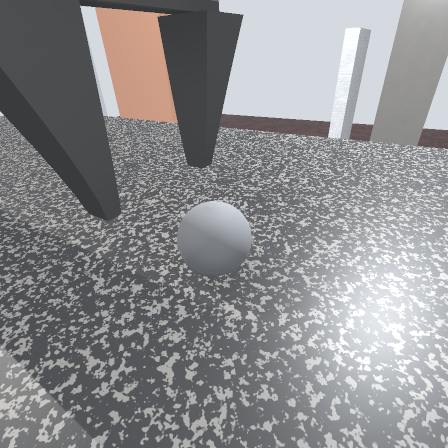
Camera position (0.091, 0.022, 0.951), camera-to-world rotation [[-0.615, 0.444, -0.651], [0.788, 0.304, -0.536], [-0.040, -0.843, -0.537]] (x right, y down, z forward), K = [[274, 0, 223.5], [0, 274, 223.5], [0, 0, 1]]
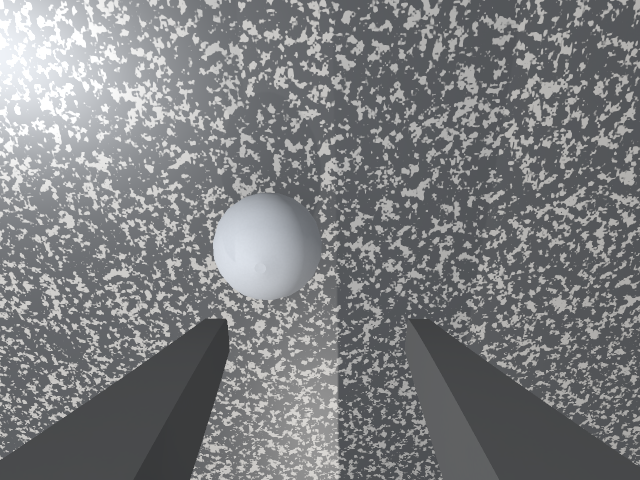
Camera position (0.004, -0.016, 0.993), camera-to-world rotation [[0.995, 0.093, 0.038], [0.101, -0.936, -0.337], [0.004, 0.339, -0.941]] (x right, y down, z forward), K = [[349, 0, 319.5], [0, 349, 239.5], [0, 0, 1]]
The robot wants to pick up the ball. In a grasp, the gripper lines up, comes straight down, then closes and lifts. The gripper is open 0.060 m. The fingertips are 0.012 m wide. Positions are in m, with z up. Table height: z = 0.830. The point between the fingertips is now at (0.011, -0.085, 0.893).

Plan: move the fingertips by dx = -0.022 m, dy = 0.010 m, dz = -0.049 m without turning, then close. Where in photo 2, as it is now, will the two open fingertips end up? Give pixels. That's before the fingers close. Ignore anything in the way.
(205, 248) and (336, 248)

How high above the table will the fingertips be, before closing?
0.014 m

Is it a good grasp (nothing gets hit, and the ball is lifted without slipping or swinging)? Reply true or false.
true

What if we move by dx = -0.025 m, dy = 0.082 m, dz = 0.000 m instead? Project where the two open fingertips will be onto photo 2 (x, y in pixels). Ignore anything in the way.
(136, 55) and (370, 57)

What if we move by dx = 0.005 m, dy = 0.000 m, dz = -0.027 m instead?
(256, 296) and (403, 296)

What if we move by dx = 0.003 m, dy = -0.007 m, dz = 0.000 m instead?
(236, 352) and (410, 352)

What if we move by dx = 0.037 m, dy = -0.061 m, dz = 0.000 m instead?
(318, 470) and (467, 470)

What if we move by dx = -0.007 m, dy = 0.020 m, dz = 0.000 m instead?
(206, 278) and (394, 279)

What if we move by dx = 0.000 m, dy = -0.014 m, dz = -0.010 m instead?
(234, 348) and (393, 349)

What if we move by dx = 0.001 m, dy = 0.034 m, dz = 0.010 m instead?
(226, 252) and (441, 253)
